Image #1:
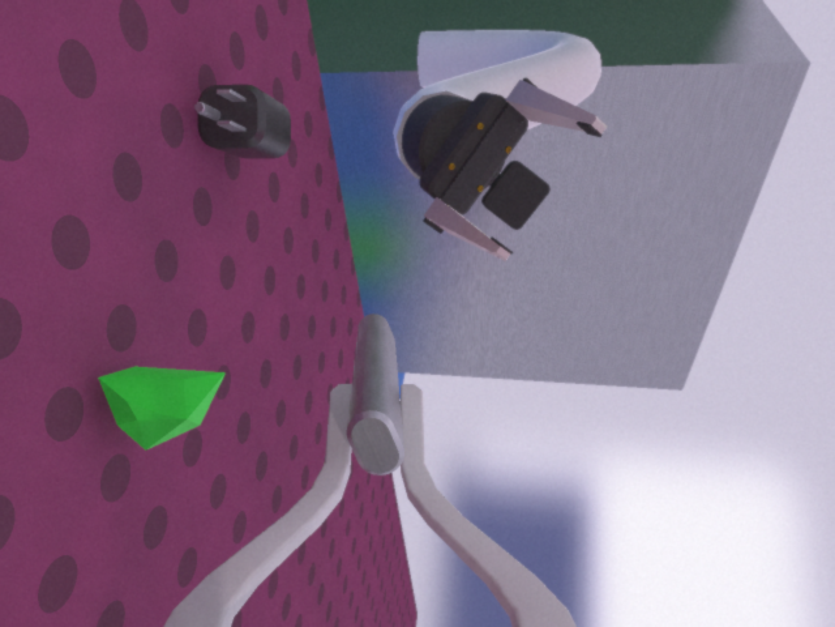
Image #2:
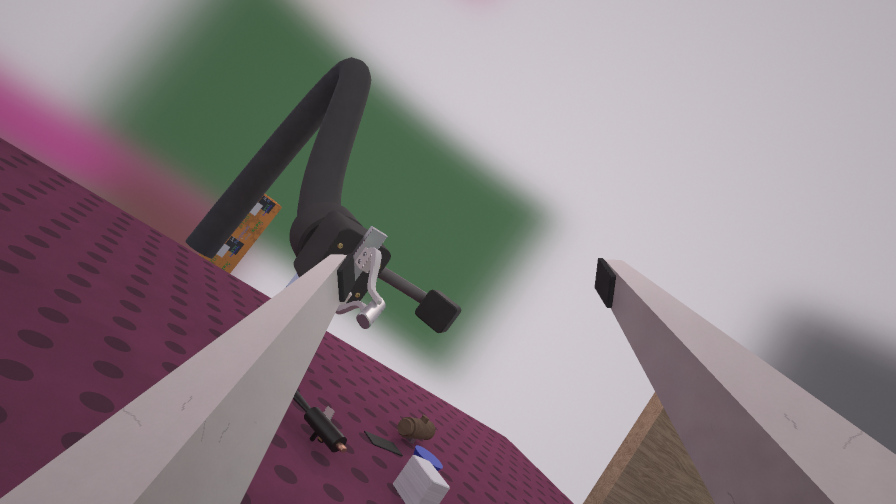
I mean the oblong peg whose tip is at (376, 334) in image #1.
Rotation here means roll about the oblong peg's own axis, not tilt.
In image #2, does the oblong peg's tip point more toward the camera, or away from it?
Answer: Toward
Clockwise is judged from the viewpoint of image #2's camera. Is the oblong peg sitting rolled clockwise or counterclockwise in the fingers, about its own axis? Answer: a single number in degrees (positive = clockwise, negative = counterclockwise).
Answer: 21.3
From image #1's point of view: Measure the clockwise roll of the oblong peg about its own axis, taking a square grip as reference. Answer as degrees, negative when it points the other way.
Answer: -21.3
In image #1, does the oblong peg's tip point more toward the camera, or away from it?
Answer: Away
